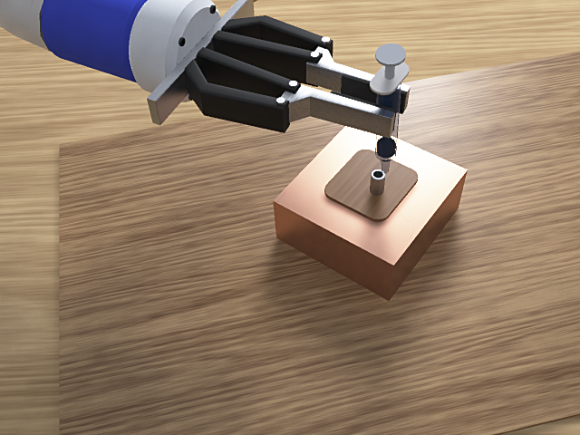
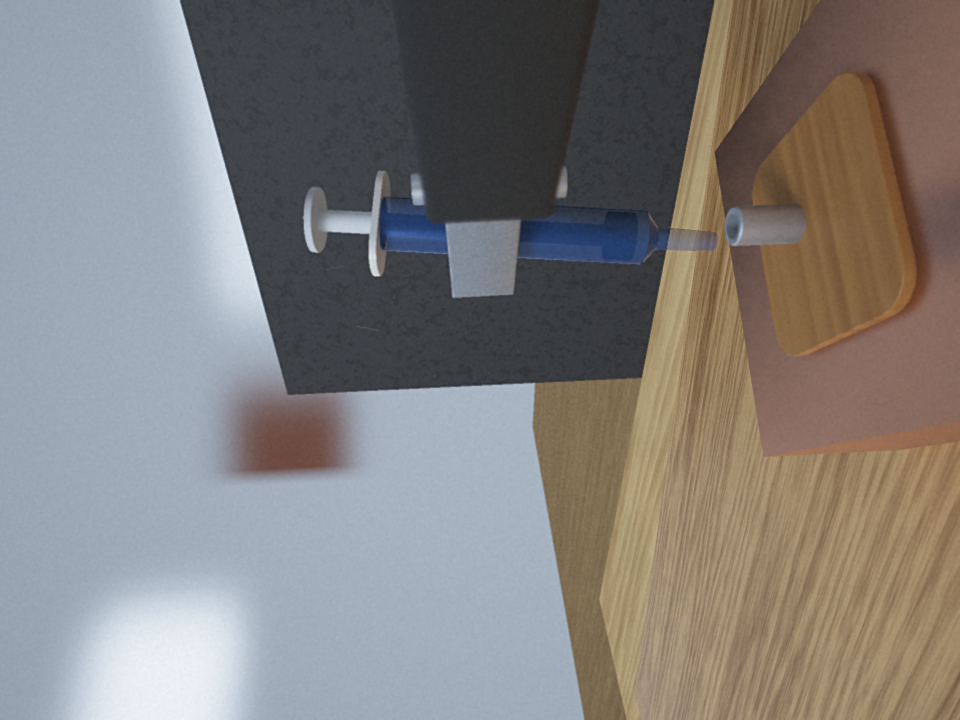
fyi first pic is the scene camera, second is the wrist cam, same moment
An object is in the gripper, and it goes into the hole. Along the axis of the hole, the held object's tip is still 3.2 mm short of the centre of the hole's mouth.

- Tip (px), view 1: (385, 170)
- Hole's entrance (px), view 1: (378, 174)
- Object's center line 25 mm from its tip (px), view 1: (386, 144)
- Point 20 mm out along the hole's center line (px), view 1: (380, 150)
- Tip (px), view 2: (714, 241)
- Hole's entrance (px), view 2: (732, 226)
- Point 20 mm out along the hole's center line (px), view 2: (645, 229)
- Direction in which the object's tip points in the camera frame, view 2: [1.00, 0.06, -0.01]
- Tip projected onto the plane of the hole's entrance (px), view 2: (727, 240)
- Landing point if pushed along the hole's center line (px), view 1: (384, 174)
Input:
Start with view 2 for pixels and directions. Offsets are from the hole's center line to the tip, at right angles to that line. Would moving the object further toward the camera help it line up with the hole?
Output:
Yes
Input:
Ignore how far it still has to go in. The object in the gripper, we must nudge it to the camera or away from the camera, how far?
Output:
To the camera, 2.1 mm.
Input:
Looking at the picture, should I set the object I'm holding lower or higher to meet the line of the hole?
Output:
higher
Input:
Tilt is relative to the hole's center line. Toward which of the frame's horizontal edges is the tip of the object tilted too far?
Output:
Toward the bottom edge
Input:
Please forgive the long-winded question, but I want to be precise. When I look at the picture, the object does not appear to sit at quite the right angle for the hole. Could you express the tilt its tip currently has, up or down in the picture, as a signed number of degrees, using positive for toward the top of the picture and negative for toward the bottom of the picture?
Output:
-5°
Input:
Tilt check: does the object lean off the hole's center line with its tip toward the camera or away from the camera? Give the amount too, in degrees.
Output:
4° toward
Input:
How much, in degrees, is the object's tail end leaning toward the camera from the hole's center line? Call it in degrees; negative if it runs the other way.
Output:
-4
